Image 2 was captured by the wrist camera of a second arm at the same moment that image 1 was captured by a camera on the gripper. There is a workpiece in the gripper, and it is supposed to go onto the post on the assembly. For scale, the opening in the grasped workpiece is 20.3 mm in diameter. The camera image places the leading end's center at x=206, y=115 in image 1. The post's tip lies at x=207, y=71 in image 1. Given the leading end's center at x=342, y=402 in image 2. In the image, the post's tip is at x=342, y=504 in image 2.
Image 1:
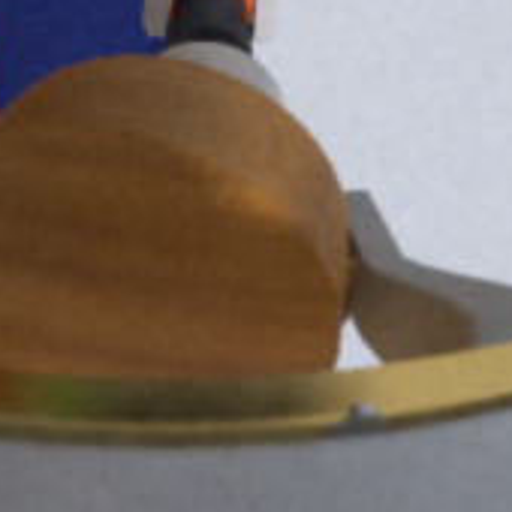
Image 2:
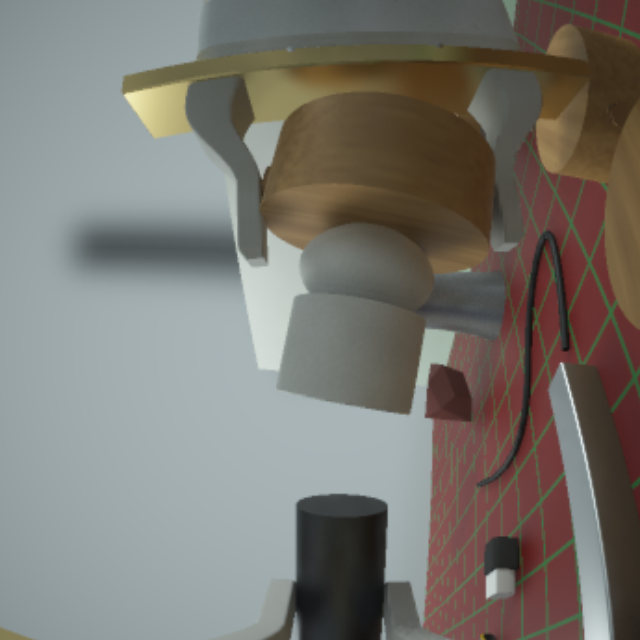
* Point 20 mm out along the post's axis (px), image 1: x=204, y=114
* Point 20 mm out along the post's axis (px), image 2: x=344, y=408
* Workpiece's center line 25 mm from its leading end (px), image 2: x=364, y=283
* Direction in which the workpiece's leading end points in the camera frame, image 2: [-0.19, 0.98, -0.10]
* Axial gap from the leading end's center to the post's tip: 21.1 mm
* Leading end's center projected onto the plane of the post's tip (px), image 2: x=340, y=504
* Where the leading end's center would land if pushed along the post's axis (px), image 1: x=208, y=70

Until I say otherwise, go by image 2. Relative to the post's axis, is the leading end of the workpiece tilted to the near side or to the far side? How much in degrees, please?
1.1 deg to the near side

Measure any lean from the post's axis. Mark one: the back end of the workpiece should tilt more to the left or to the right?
left

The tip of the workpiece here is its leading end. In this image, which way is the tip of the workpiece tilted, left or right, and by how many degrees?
Left, 9.6 degrees

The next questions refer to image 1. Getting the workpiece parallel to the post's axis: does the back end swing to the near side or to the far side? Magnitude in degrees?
0.8 deg to the near side

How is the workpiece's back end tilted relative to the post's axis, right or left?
Left

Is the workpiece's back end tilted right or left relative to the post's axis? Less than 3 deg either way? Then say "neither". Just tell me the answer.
Left
